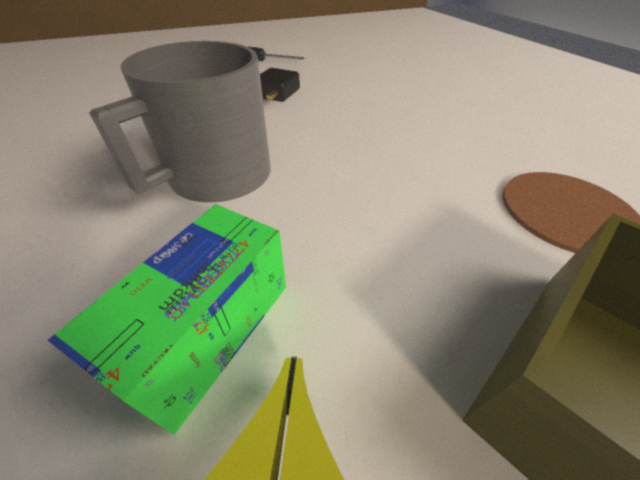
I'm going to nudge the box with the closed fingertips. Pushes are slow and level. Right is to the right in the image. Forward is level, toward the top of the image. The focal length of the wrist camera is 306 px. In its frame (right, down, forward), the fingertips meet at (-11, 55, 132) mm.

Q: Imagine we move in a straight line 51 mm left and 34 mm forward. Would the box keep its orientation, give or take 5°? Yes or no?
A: No
